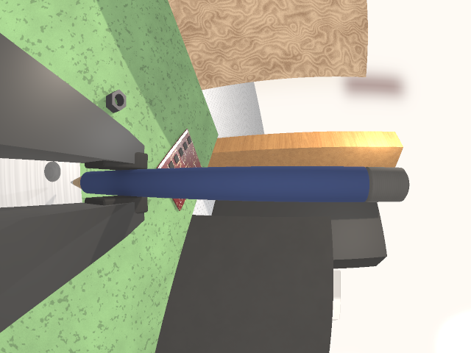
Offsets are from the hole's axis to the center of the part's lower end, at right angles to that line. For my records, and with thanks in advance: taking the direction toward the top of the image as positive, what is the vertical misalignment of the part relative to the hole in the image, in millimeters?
-6.3 mm
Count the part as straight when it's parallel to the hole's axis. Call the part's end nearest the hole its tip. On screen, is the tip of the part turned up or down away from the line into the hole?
up
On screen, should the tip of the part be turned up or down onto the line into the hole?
down
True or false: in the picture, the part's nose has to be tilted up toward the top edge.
False
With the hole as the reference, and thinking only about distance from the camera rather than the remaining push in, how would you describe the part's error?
Further from the camera than the target
